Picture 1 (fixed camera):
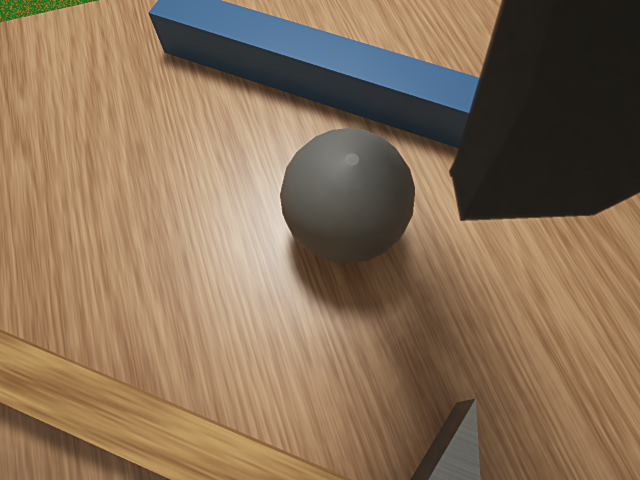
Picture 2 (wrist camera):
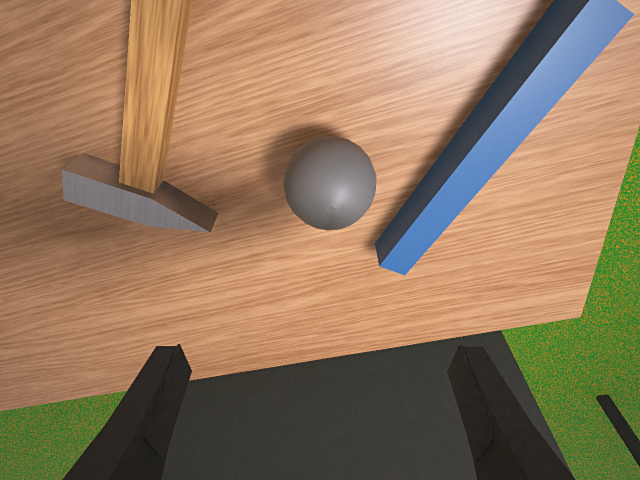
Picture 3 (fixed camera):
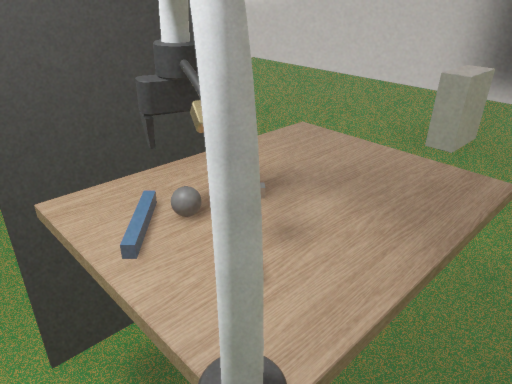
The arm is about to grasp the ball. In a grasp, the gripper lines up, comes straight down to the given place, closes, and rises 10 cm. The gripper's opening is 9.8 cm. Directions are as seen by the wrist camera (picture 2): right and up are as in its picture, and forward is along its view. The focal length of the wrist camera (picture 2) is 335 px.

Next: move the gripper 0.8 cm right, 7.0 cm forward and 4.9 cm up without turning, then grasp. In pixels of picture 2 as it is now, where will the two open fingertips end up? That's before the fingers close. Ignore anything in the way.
(249, 230) and (418, 230)

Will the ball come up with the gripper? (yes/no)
no

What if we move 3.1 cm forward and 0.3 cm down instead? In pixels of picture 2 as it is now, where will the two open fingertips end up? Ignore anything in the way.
(213, 340) and (425, 341)

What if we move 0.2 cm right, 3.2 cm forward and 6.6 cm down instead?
(217, 475) and (428, 475)

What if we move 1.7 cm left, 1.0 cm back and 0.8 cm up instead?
(124, 344) and (414, 345)

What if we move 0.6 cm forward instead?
(192, 352) and (446, 352)

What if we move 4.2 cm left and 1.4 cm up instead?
(72, 318) and (338, 319)

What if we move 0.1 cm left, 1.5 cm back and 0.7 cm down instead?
(167, 395) and (468, 395)

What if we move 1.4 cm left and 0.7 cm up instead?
(149, 337) and (415, 338)

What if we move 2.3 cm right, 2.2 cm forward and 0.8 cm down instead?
(259, 358) and (485, 359)
